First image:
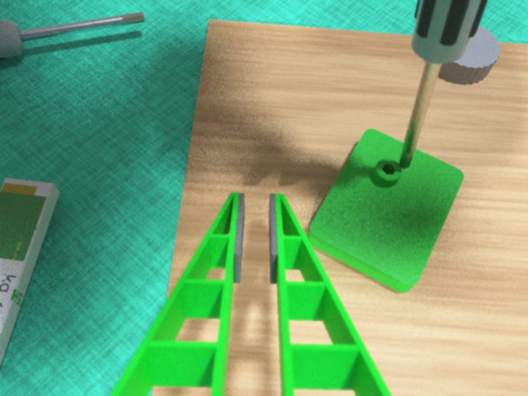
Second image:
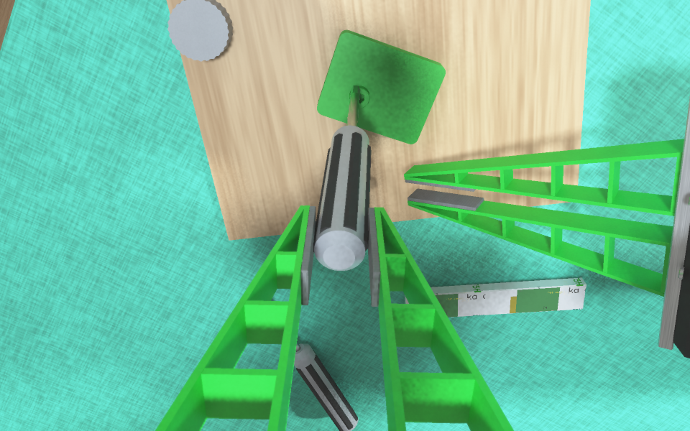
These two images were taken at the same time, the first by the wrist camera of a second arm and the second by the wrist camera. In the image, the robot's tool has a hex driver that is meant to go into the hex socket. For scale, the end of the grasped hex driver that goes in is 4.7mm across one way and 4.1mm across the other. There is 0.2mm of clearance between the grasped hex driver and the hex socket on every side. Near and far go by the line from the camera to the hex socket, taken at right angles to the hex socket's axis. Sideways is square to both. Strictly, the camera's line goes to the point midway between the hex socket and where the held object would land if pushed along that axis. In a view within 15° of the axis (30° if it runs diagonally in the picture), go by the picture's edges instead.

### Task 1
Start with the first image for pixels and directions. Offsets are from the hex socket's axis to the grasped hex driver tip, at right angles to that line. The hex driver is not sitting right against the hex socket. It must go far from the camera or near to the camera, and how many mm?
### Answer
Near to the camera, by 3.7 mm.
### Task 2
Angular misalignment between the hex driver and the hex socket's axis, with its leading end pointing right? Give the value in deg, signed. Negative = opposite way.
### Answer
8
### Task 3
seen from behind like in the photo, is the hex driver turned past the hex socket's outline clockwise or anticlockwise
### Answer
anticlockwise
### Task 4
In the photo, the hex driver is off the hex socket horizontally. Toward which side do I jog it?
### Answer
The left side
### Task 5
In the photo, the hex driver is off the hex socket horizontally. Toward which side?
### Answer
The right side
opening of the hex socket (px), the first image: [389, 168]
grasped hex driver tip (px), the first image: [404, 164]
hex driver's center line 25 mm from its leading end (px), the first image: [416, 122]
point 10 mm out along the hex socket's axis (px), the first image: [396, 154]
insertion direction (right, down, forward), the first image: [-0.04, 0.46, 0.88]
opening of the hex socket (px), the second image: [359, 98]
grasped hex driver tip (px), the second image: [355, 89]
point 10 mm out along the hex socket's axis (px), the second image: [360, 104]
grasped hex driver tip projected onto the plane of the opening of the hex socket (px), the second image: [355, 88]
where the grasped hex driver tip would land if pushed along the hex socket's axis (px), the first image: [402, 166]
